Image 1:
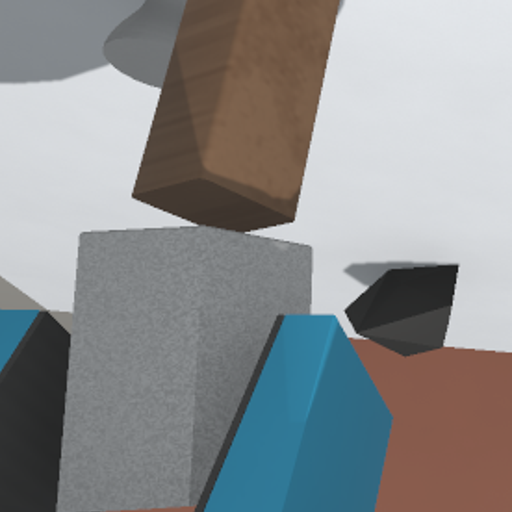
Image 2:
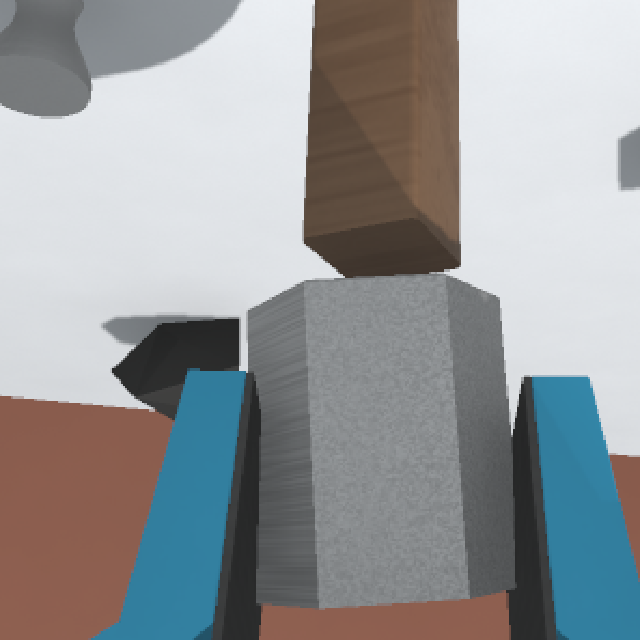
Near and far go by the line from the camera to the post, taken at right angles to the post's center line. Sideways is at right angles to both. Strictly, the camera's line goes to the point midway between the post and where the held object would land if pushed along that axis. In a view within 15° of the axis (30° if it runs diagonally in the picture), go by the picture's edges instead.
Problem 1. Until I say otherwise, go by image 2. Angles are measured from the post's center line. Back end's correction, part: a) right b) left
b
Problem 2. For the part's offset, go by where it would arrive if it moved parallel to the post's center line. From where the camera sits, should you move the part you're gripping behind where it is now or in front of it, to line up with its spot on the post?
In front
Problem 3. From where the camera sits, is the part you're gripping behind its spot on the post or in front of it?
Behind
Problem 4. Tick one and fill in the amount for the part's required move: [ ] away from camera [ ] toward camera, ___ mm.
Toward camera, 1.0 mm
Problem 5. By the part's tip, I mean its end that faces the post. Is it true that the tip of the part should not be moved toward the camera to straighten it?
Yes
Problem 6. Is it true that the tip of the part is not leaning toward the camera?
No
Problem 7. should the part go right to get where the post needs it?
yes
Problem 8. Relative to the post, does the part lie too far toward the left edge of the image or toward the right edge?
It lies too far toward the left edge.
